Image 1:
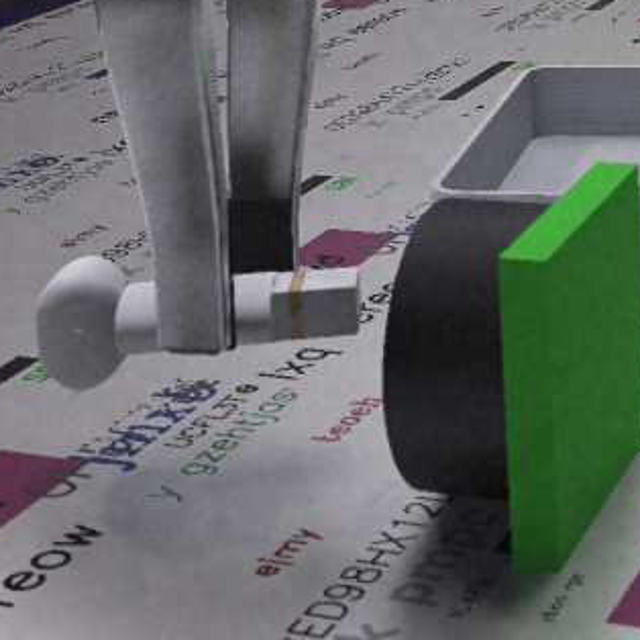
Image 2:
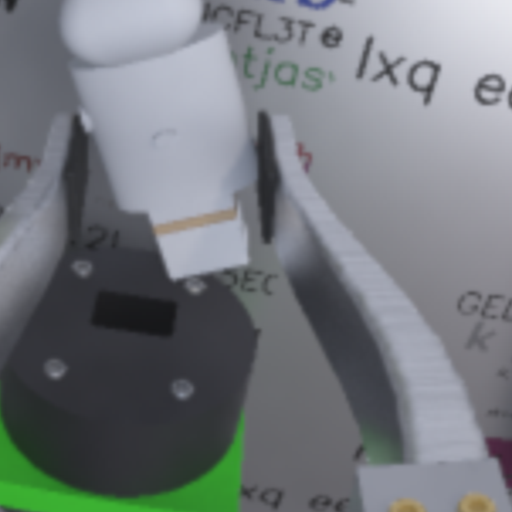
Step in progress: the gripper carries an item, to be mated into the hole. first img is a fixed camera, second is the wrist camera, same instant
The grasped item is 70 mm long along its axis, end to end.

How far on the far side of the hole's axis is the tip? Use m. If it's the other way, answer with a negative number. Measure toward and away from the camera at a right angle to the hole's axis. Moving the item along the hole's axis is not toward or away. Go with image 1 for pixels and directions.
0.0112

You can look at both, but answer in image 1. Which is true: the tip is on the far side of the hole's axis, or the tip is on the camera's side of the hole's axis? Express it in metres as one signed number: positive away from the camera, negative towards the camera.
0.0112

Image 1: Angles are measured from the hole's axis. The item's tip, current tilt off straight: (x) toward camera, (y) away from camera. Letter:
y

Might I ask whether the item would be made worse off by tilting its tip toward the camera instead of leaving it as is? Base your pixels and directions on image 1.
No

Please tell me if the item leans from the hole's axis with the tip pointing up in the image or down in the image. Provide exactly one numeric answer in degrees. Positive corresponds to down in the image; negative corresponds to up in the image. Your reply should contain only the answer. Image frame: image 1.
-9.3

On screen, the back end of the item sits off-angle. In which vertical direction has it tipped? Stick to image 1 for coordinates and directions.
Down

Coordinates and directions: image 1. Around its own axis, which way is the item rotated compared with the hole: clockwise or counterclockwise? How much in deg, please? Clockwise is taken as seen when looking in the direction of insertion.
5.0° counterclockwise

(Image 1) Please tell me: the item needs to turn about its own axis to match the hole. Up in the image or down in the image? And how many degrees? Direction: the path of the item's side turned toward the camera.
5.0° down
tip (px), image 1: (358, 300)
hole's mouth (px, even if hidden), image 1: (442, 365)
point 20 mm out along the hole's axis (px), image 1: (358, 357)
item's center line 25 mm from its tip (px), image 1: (247, 308)
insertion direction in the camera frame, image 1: [0.95, 0.01, -0.30]
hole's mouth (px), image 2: (134, 313)
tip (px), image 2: (209, 257)
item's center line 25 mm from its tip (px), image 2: (180, 162)
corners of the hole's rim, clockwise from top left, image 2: (98, 289), (178, 301), (172, 338), (89, 325)
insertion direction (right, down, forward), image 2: [-0.11, 0.88, 0.46]
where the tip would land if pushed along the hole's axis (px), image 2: (194, 342)
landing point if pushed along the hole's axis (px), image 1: (466, 308)

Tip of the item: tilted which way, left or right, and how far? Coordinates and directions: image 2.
21.9° to the right

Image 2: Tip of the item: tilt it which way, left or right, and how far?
21.9° to the left
